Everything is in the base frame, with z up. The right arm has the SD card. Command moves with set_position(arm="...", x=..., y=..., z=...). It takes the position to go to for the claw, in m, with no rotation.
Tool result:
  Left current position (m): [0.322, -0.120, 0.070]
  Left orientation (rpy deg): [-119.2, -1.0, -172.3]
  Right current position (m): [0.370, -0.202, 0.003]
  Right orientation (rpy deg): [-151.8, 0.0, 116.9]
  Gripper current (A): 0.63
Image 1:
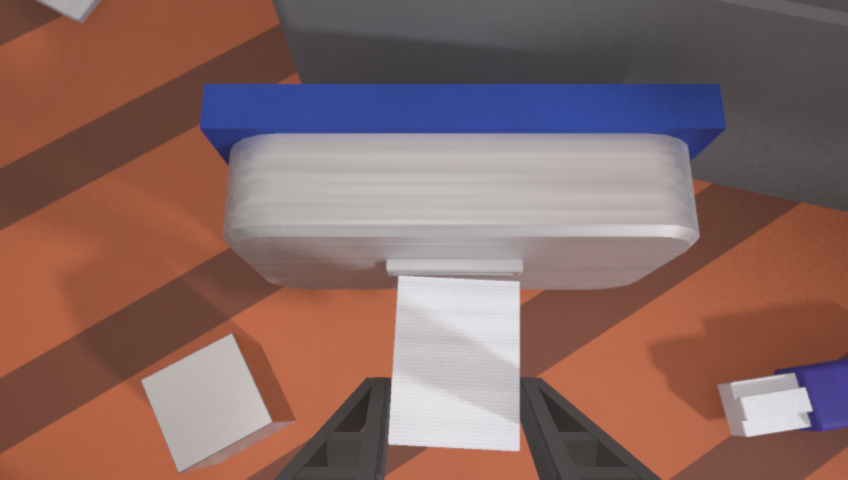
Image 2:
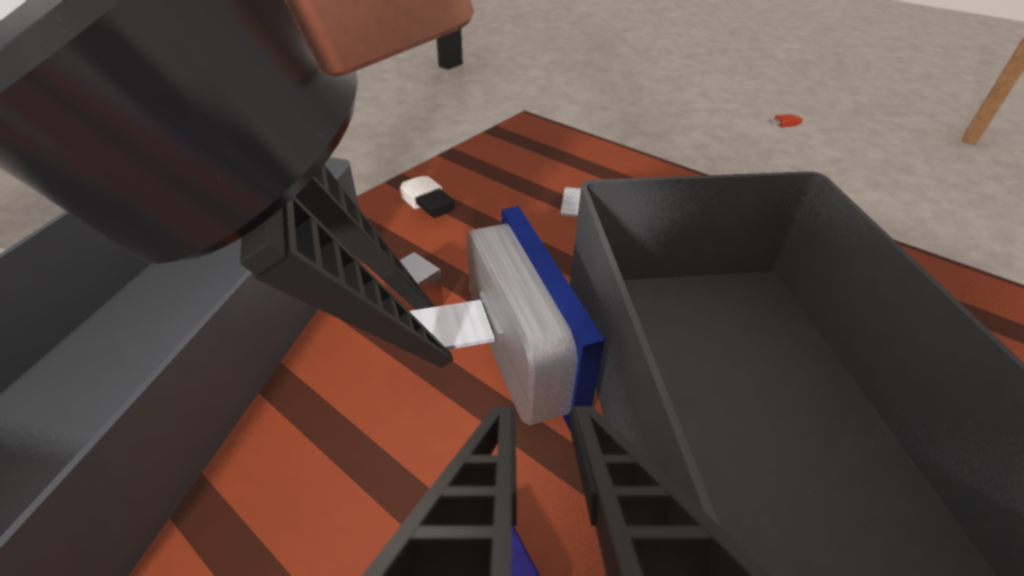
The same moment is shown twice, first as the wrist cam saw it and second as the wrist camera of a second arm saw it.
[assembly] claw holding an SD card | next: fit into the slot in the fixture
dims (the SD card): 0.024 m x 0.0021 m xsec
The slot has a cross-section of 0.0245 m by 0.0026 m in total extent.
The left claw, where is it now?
[0.322, -0.120, 0.070]
